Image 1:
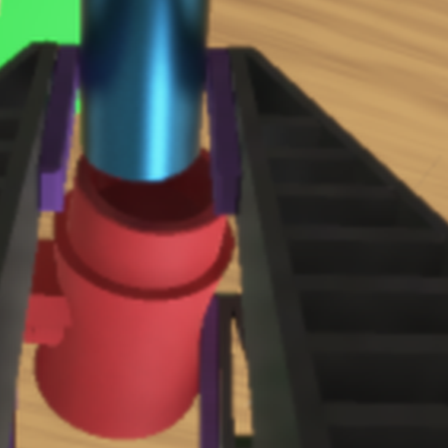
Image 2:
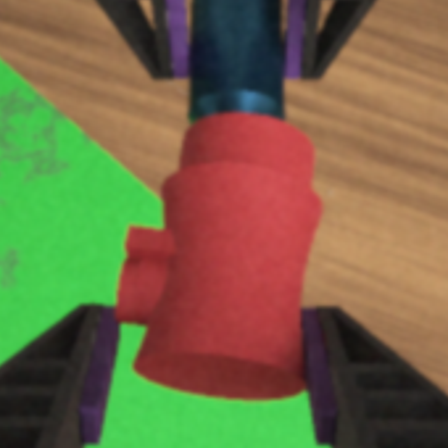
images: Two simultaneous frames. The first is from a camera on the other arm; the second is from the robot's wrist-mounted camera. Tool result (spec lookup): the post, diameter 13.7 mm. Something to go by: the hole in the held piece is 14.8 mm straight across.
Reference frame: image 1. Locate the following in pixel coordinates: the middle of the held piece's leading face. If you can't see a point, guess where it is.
[154, 177]
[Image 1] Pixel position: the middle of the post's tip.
[140, 153]
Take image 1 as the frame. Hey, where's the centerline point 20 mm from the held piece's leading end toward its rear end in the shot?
[131, 298]
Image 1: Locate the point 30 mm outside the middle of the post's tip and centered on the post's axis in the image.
[134, 334]
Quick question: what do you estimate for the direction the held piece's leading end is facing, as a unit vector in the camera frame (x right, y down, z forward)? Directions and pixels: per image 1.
[0.16, -0.85, -0.51]
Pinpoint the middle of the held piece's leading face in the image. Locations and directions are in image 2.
[248, 147]
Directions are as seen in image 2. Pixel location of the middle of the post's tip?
[236, 130]
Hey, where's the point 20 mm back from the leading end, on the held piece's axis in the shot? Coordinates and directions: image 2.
[231, 282]
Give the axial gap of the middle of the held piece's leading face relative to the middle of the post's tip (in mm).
3
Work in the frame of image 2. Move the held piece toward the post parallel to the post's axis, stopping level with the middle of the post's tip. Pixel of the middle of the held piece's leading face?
[248, 128]
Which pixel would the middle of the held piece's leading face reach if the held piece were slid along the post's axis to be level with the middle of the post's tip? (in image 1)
[155, 156]
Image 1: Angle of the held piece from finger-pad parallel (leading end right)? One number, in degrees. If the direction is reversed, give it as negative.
7
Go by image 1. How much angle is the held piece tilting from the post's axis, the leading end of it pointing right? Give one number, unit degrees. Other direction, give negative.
7
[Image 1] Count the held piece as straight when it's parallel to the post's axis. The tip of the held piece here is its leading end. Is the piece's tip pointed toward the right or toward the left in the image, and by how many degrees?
Toward the right, 7°
